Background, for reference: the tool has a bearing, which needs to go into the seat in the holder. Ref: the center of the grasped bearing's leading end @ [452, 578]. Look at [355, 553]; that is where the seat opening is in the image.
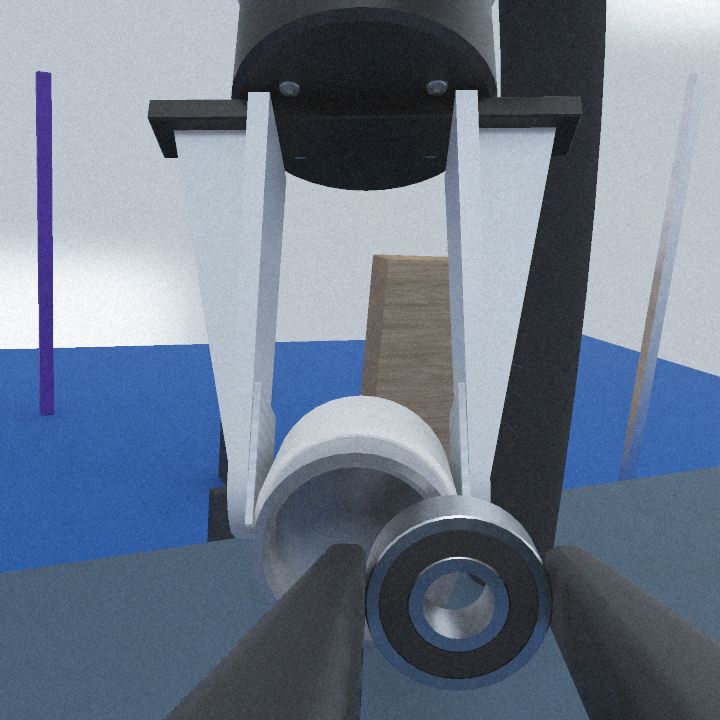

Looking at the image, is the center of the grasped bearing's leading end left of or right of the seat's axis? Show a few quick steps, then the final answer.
Leading end at [452, 578], seat at [355, 553]
Gap along the axis ≈ 2.7 mm
Pushed straight in, it lands at [451, 571]
Its miss has a component of 94.3 px right
Scale that way ≈ 5.87 px/mm
Offset = 94.3 / 5.87 = 16.1 mm
Answer: Right
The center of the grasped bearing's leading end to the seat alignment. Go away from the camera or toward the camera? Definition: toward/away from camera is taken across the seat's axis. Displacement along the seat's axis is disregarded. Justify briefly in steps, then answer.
Leading end at [452, 578], seat at [355, 553]
Gap along the axis ≈ 2.7 mm
Pushed straight in, it lands at [451, 571]
Its miss has a component of 23.1 px away from the camera
Scale that way ≈ 5.53 px/mm
Offset = 23.1 / 5.53 = 4.2 mm
Answer: Toward
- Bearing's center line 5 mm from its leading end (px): [455, 592]
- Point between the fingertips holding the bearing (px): [454, 580]
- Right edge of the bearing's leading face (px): [540, 573]
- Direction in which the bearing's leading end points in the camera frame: [0.02, -0.17, 0.99]
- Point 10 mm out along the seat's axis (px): [353, 580]
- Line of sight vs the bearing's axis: 26°
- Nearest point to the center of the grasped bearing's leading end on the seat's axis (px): [355, 560]
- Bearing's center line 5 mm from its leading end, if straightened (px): [455, 592]
